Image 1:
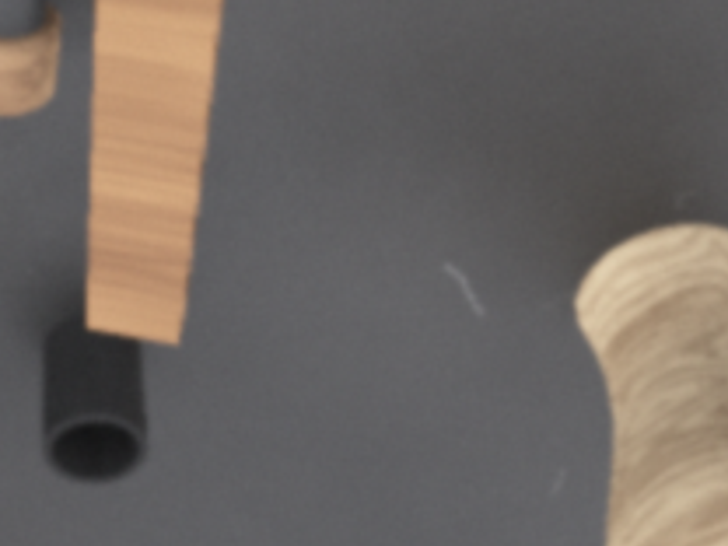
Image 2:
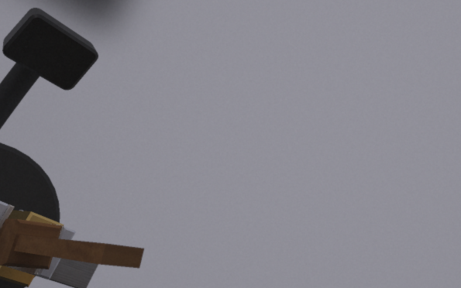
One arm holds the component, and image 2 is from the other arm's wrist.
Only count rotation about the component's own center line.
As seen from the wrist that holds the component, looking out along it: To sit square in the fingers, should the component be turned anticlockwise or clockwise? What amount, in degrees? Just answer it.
13° anticlockwise
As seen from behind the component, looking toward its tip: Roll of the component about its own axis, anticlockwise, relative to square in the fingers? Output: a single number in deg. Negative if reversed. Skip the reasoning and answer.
-13
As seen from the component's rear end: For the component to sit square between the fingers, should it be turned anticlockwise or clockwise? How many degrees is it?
13° anticlockwise
